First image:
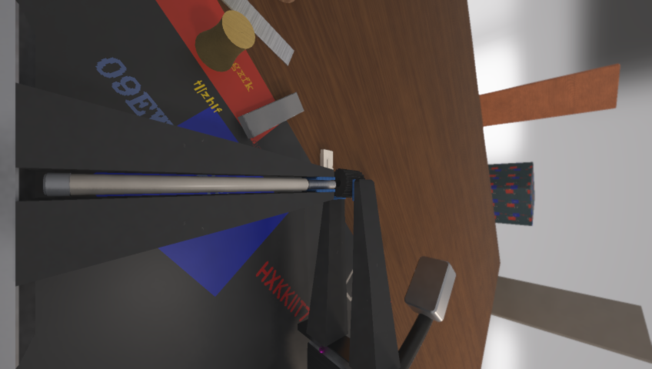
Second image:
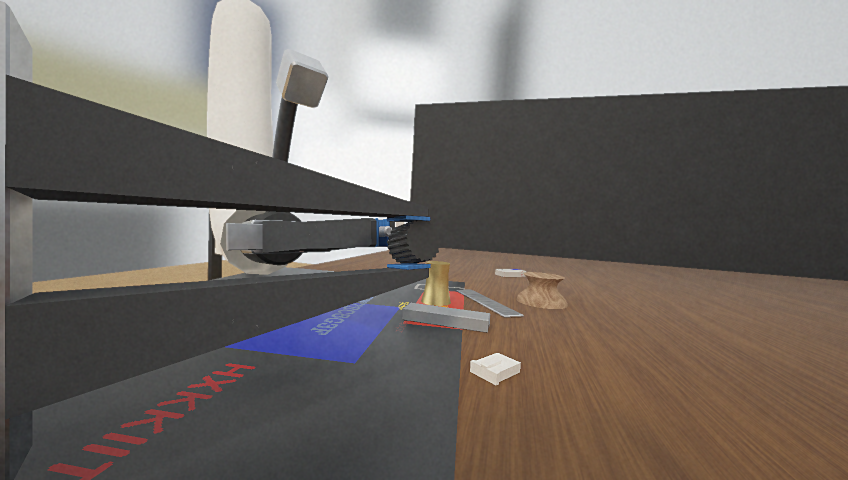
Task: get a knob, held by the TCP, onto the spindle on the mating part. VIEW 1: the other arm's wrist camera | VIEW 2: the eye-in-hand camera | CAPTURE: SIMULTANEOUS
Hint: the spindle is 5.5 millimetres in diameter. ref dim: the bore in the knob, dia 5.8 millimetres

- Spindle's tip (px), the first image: [333, 184]
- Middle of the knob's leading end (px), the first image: [338, 182]
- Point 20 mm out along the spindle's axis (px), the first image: [355, 184]
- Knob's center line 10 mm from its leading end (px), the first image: [349, 183]
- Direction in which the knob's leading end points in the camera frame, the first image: [-0.84, -0.07, -0.54]
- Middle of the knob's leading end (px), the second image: [404, 245]
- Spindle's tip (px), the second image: [389, 231]
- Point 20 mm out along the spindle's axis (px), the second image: [414, 229]
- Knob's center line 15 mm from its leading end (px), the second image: [422, 240]
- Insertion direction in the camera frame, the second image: [-0.67, 0.01, 0.74]
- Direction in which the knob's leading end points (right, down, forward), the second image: [-0.61, 0.16, 0.78]
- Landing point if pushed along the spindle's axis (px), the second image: [391, 245]
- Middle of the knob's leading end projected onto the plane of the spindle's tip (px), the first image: [326, 182]
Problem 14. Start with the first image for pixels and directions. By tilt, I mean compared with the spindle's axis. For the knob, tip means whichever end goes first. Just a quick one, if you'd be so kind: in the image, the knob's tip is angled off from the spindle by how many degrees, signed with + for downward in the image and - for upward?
-4°
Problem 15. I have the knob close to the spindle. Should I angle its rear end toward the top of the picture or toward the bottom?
Top
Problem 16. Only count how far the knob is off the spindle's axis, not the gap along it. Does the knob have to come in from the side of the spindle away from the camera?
Yes
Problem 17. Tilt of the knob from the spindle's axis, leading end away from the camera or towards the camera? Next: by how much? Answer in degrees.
Away, 8°
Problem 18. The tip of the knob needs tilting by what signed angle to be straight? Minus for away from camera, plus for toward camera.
+8°
